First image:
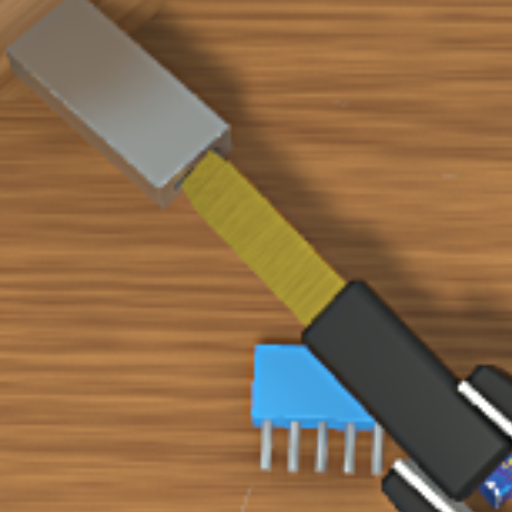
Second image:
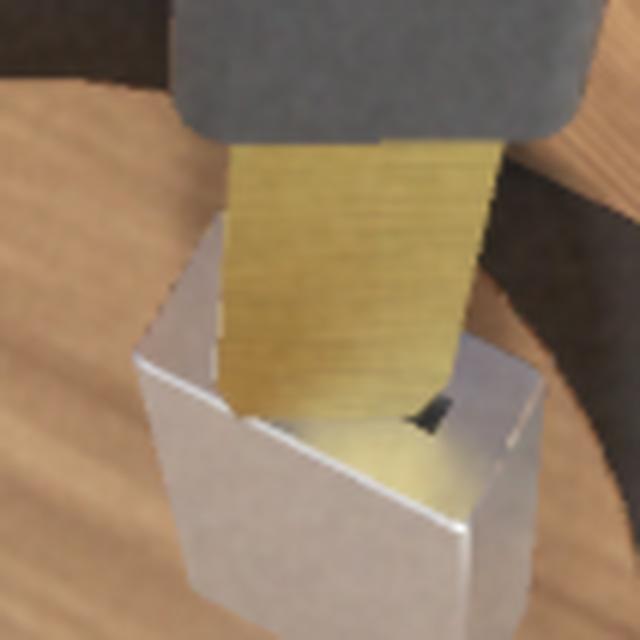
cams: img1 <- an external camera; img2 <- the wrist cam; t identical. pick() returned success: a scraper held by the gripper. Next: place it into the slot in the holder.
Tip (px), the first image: (196, 167)
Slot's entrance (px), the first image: (196, 168)

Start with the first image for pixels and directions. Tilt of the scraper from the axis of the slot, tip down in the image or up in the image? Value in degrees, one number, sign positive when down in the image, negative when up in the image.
-4

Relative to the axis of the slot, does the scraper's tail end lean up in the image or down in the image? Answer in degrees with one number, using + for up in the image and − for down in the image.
-4
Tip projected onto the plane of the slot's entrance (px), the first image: (192, 164)
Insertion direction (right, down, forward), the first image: [-0.71, -0.65, 0.27]

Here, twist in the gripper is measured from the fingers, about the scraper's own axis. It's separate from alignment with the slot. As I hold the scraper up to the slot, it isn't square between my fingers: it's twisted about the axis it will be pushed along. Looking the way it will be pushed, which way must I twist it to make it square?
Clockwise

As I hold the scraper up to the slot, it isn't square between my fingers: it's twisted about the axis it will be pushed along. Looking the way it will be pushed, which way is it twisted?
Counterclockwise

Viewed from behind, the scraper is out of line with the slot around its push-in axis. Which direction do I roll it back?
Clockwise

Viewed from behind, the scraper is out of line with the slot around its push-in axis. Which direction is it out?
Counterclockwise
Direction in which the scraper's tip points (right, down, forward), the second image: [-0.08, 0.55, 0.83]
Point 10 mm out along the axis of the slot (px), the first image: (221, 190)
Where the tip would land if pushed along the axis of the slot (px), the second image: (326, 418)
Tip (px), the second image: (326, 412)
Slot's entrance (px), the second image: (339, 364)
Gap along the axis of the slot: 1.6 mm

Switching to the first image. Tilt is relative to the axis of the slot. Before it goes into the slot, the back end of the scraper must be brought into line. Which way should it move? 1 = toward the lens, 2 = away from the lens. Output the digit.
1
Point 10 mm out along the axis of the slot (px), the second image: (335, 318)

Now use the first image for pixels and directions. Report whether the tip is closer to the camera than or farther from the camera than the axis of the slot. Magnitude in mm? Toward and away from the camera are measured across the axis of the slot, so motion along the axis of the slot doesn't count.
4.1 mm closer

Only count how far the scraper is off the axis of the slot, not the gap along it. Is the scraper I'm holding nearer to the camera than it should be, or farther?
It's nearer than it should be.
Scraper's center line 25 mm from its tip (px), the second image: (346, 275)
